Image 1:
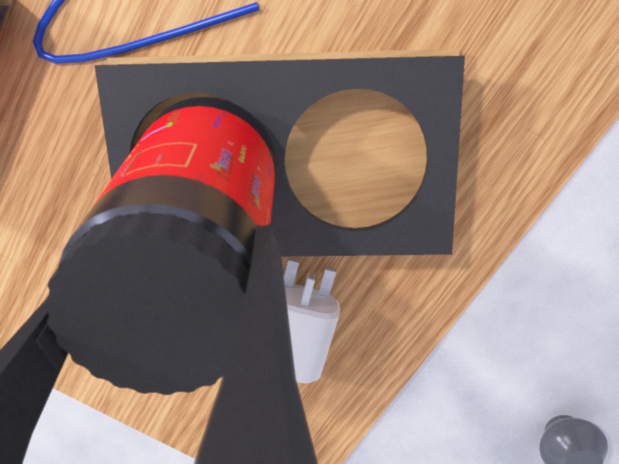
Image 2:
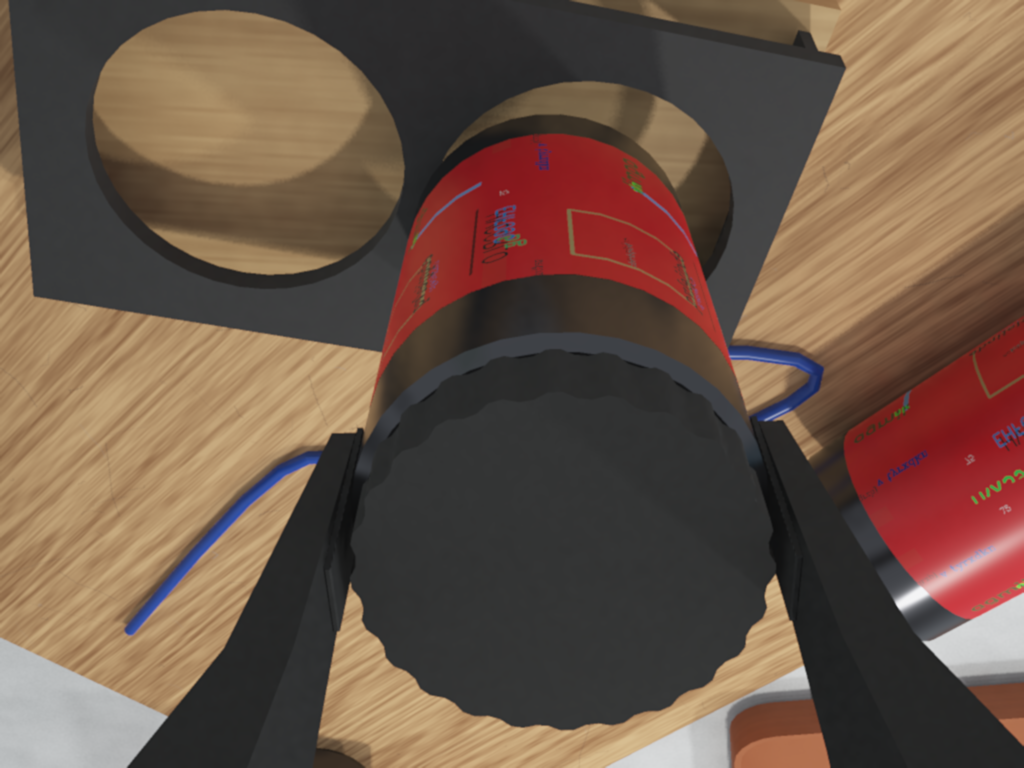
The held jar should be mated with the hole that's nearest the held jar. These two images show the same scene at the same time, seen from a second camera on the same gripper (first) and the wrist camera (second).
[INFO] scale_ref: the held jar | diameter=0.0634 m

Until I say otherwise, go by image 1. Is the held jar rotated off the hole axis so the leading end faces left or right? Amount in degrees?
3° left

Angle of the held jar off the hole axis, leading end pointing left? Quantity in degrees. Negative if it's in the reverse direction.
3

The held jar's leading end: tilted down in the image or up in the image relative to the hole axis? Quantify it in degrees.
11° up

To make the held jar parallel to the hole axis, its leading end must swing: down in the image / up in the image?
Down

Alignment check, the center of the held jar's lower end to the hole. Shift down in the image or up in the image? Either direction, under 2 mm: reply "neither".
Down

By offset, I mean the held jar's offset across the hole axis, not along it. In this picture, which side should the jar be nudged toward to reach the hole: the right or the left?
It should be nudged toward the left.

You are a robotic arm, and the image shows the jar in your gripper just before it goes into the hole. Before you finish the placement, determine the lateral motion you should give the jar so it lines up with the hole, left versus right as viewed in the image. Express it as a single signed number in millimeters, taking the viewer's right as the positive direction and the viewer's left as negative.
-6.9 mm
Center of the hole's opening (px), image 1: (200, 166)
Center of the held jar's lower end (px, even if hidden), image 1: (210, 160)
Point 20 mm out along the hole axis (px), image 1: (190, 175)
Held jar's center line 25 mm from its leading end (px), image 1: (202, 182)
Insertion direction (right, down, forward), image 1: [0.03, -0.32, 0.95]
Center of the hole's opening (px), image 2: (580, 221)
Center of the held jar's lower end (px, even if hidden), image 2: (548, 245)
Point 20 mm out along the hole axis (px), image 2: (583, 271)
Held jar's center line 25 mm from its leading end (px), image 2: (550, 291)
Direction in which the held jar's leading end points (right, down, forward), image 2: [0.01, -0.49, 0.87]
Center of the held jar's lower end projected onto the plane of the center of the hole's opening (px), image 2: (547, 230)
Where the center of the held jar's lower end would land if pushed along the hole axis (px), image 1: (213, 157)
